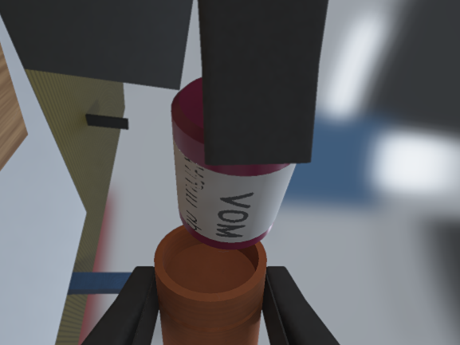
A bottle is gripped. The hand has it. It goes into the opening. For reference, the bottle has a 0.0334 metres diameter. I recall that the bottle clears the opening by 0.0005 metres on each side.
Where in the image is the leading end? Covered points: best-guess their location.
[226, 208]
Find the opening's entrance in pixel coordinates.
[210, 252]
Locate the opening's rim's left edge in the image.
[163, 251]
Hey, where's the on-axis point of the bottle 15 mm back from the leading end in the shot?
[230, 179]
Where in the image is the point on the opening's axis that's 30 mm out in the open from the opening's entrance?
[210, 177]
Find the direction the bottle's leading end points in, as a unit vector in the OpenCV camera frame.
[-0.04, 0.72, 0.69]
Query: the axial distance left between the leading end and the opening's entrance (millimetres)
15.8
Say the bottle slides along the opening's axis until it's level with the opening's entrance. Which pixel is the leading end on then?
[225, 243]
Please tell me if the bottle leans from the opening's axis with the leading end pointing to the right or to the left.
Left
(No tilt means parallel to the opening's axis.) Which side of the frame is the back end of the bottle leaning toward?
Right
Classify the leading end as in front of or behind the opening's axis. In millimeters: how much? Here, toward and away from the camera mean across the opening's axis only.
4.8 mm behind
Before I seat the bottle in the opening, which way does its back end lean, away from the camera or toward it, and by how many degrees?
Toward the camera, by 21 degrees.
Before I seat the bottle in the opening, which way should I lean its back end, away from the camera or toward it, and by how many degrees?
Away from the camera, by 21 degrees.
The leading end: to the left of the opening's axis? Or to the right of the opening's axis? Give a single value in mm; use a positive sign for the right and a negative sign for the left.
5.4
